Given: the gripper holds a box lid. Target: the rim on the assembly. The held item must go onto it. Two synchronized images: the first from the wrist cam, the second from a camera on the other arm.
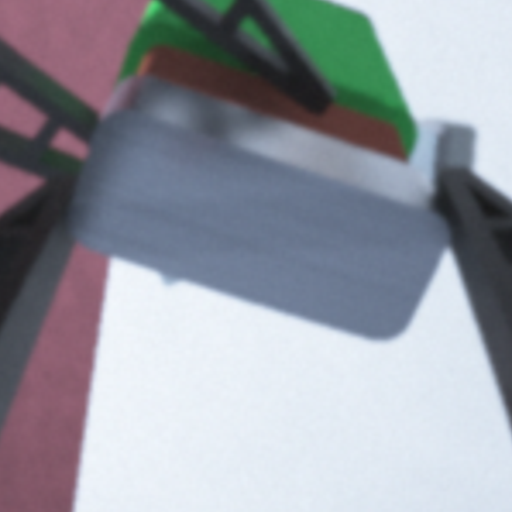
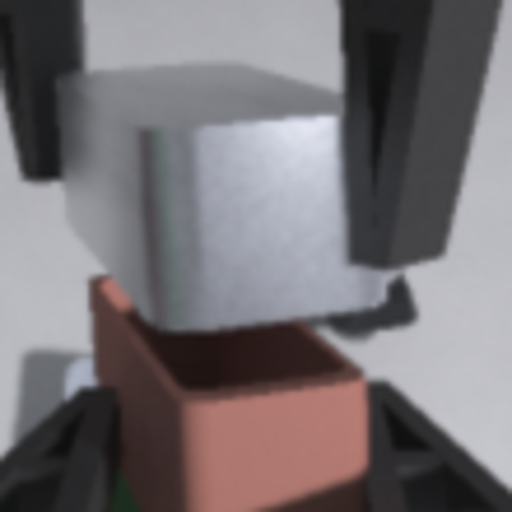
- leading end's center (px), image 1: [260, 185]
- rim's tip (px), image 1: [260, 168]
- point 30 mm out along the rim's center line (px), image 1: [258, 243]
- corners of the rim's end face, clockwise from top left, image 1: [137, 68], [418, 166], [375, 260], [103, 169]
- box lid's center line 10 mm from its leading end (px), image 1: [259, 209]
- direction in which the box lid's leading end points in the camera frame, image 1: [0.04, -0.27, 0.96]
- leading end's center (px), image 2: [205, 254]
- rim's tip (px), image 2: [208, 320]
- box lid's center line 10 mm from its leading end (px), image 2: [200, 166]
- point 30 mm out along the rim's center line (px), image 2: [195, 55]
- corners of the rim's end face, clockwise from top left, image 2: [83, 276], [228, 260], [375, 379], [180, 406]
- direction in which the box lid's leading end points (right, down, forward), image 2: [0.05, 0.96, 0.26]
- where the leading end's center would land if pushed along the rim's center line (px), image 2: [208, 320]
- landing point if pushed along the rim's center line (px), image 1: [260, 168]
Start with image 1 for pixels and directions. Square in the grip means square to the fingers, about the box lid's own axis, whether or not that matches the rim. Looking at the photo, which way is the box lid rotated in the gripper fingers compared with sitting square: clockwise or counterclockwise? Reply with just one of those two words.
clockwise
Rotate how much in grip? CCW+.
+21°
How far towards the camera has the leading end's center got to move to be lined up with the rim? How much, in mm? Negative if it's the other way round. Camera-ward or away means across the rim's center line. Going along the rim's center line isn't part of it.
0.0
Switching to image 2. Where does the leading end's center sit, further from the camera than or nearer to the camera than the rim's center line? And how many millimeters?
0.0 mm
